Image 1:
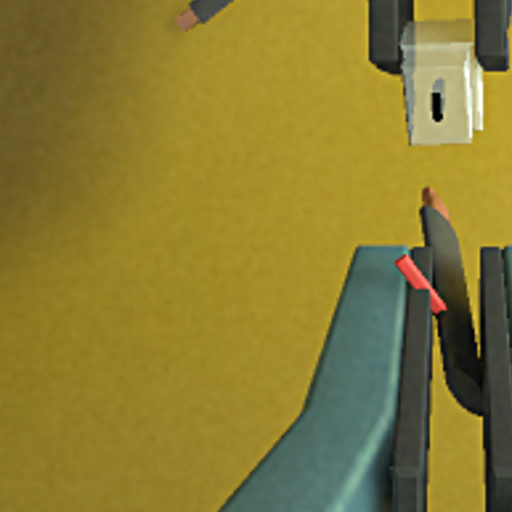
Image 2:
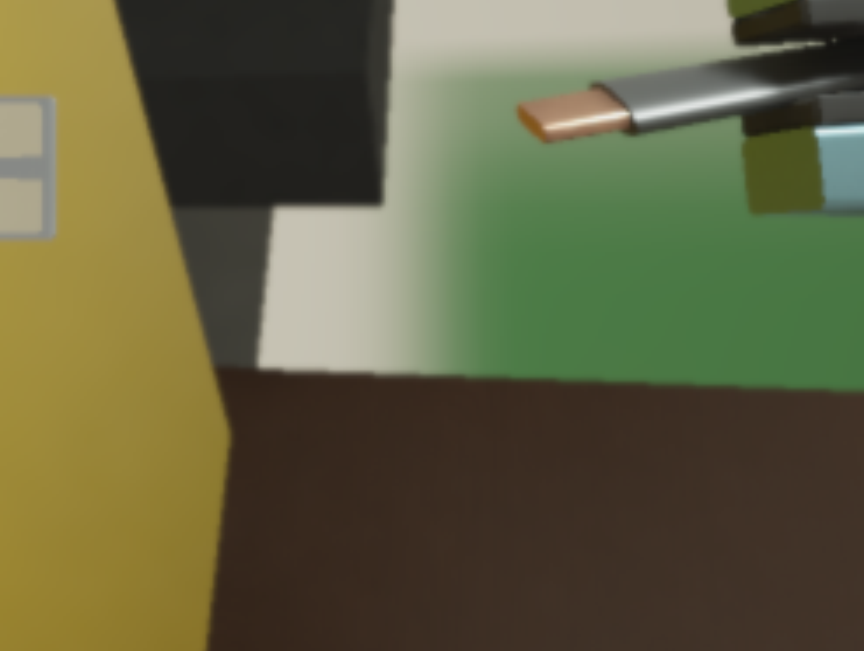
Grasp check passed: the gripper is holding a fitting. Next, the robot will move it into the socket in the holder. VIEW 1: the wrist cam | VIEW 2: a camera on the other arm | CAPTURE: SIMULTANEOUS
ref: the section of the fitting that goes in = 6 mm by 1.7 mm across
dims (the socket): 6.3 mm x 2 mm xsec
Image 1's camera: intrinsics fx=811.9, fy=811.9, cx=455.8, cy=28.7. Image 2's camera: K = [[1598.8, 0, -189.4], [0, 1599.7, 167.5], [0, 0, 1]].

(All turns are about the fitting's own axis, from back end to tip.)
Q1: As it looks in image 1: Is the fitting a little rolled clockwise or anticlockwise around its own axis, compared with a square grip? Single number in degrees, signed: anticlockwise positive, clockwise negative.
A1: 31
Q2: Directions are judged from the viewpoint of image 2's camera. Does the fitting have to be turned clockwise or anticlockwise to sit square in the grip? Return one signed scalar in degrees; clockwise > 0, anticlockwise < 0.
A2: -31
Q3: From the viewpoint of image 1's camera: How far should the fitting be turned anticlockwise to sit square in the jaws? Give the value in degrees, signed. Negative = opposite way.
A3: -31
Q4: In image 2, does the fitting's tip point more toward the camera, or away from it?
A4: Toward
